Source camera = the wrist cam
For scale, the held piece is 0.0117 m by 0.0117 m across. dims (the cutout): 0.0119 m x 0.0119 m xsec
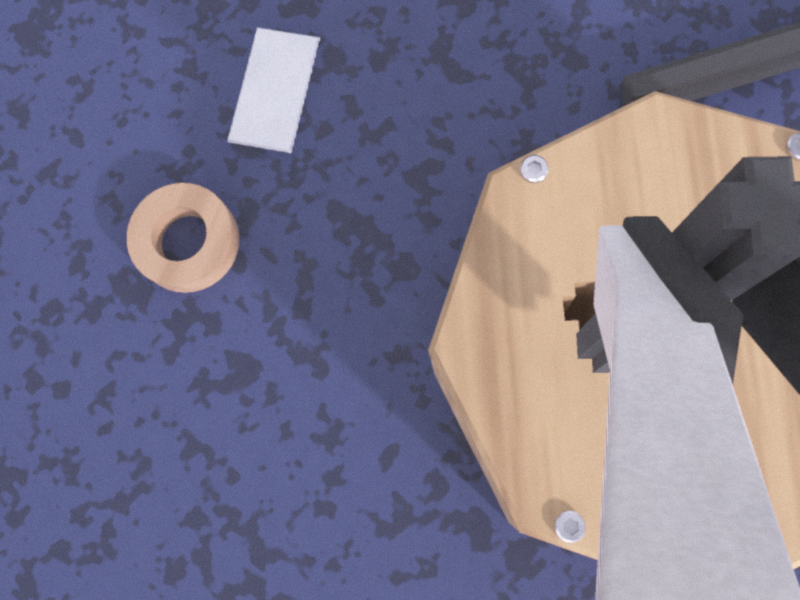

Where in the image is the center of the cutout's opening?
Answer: (589, 306)
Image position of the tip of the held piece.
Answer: (603, 346)
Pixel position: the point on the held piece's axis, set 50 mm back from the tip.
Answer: (668, 292)
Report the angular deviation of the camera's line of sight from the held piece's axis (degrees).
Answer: 16 deg
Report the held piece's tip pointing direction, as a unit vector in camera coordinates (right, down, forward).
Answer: [0.02, 0.23, 0.97]
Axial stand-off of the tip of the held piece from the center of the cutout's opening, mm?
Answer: Unclear from nearly end-on: probably 1 to 22 mm. A look from the side would settle it.
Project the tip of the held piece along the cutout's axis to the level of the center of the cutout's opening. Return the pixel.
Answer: (596, 353)
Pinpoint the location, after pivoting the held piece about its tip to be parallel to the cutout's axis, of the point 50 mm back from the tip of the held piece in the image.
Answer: (652, 299)
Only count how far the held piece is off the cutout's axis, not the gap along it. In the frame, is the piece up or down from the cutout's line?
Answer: It's down from the line in the frame.
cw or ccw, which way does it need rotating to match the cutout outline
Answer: ccw
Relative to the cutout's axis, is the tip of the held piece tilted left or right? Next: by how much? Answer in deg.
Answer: Left, 3 deg
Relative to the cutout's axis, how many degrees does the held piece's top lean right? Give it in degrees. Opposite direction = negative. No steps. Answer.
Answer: 3
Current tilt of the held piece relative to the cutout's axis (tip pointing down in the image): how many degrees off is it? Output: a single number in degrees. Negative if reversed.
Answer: 1
